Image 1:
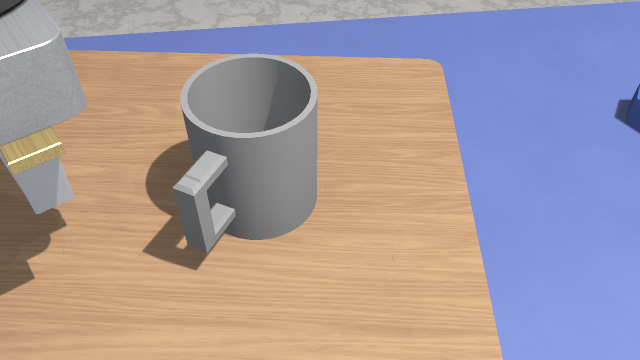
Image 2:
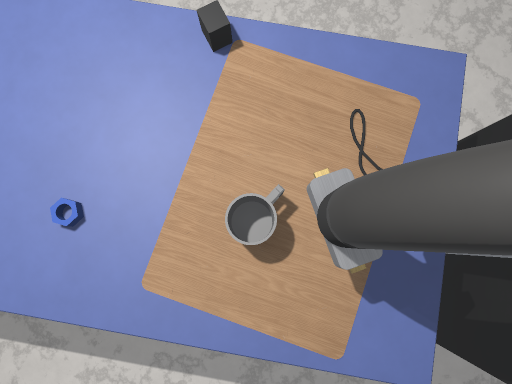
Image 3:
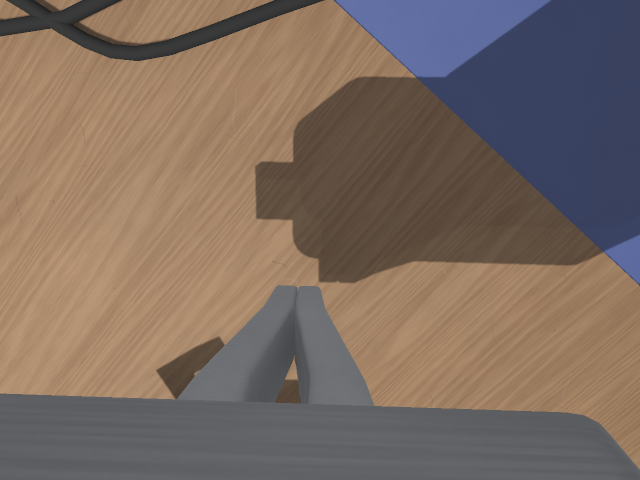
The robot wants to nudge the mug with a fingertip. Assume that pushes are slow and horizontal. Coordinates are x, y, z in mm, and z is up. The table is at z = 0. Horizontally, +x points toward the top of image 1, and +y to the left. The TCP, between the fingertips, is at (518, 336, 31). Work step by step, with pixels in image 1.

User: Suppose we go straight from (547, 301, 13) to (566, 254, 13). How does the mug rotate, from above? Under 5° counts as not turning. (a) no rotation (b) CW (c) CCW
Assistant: Center of mass: (250, 162)
Path: (138, 180) to (221, 159)
Looking along the push, its line passes 29 mm left of the center of mass.
Pushing on the left turns it clockwise.
Answer: b
